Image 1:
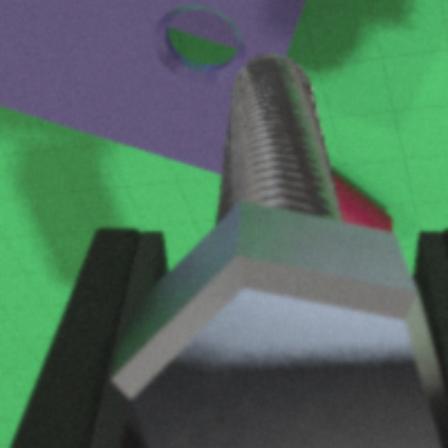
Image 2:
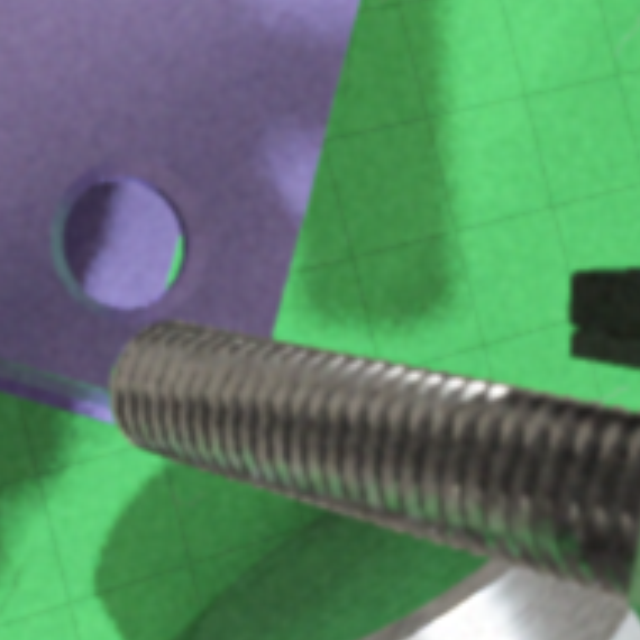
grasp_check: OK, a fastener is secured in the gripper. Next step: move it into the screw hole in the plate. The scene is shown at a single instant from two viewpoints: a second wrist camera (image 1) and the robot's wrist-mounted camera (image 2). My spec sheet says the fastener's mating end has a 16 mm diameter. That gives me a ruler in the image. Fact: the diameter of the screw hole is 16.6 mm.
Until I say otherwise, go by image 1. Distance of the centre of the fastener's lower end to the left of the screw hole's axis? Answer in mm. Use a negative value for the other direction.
-17.5

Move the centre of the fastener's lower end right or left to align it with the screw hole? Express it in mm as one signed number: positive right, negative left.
-17.5

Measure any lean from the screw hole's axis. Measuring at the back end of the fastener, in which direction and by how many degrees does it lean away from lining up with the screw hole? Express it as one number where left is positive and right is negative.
-3°

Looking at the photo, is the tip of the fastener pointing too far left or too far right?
It's pointing too far left.

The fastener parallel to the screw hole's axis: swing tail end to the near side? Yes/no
No

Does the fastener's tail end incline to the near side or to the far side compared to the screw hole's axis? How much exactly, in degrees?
Near side, 21 deg
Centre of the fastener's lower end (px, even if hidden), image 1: (272, 91)
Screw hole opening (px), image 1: (199, 46)
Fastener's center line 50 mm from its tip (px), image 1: (278, 208)
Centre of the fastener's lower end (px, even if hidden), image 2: (160, 386)
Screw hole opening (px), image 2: (131, 240)
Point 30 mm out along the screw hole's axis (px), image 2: (212, 212)
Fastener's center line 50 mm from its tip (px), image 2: (490, 468)
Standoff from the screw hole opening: 13.3 mm
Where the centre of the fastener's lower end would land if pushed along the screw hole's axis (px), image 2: (127, 387)
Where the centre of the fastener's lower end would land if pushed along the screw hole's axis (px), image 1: (281, 54)

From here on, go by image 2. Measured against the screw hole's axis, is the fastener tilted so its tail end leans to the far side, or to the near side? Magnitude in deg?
Far side, 17 deg
